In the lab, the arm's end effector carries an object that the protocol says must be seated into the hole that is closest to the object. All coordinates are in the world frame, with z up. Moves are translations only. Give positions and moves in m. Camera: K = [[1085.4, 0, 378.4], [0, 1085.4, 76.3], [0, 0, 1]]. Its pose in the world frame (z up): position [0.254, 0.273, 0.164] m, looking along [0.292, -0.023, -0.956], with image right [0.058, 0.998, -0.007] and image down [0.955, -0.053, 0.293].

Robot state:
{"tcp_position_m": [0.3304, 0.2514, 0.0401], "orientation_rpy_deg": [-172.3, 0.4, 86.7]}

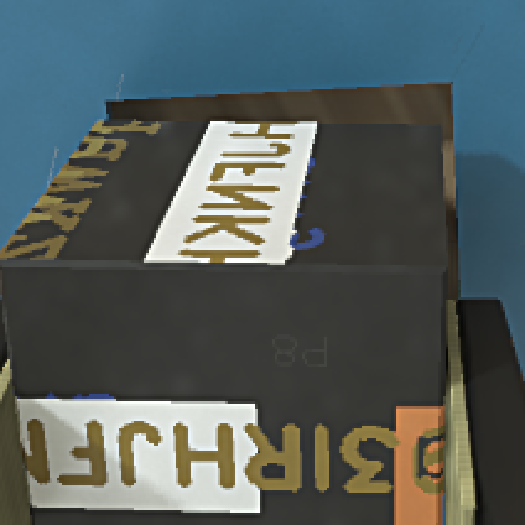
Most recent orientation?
[-172.3, 0.4, 86.7]
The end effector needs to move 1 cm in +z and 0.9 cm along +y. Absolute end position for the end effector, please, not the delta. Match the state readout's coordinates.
[0.3304, 0.2604, 0.0501]
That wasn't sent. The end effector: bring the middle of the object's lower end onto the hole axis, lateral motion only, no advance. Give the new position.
[0.3286, 0.2539, 0.0401]
